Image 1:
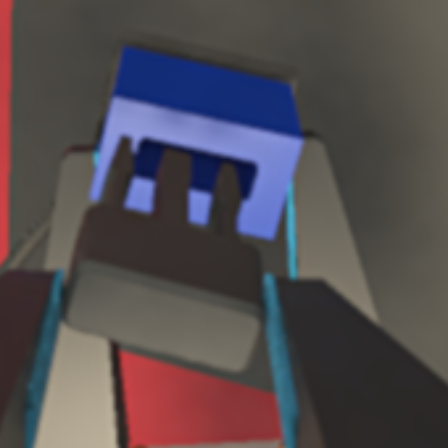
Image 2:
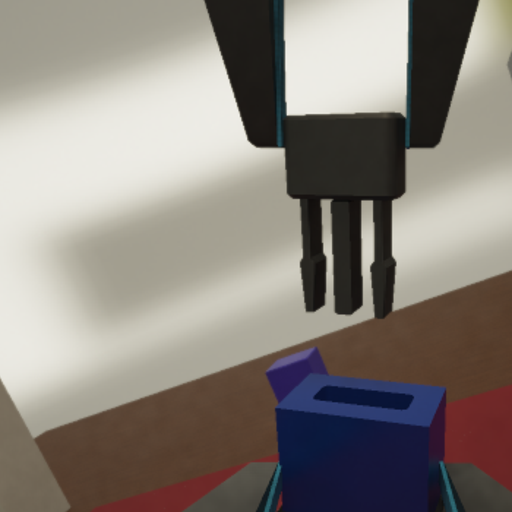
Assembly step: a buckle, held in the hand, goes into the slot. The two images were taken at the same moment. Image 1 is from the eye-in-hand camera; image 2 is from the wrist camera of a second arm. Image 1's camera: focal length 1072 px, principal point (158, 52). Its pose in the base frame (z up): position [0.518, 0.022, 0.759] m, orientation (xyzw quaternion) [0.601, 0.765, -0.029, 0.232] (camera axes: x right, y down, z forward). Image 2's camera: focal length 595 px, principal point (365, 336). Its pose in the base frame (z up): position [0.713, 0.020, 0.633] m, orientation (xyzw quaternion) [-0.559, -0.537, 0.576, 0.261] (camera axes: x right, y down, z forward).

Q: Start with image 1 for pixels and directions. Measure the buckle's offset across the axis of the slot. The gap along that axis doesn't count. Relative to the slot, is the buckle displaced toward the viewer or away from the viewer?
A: Toward the viewer

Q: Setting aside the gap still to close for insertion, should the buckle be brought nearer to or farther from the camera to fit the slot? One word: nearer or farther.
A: farther

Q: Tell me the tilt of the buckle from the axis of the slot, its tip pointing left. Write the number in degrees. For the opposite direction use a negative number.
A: 0.0

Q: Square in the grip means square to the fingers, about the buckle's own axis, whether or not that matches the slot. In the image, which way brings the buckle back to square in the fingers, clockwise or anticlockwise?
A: anticlockwise

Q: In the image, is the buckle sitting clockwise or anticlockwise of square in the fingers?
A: clockwise

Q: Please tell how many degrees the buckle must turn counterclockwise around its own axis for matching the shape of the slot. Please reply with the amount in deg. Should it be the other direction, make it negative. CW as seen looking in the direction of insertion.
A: 2.9

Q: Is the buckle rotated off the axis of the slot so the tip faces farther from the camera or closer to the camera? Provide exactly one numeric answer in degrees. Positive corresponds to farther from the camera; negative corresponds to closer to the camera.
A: 0.0
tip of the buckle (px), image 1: (172, 169)
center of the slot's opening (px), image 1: (194, 169)
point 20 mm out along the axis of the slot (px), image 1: (194, 226)
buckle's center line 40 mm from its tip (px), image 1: (163, 314)
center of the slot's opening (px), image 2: (363, 397)
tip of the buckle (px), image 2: (349, 311)
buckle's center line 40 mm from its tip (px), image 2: (343, 122)
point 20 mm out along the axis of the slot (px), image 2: (361, 310)
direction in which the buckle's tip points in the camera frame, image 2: [0.02, 0.95, 0.33]
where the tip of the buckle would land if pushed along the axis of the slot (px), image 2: (351, 381)
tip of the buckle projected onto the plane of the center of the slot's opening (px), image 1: (174, 124)

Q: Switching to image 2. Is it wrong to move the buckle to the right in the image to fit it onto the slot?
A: No
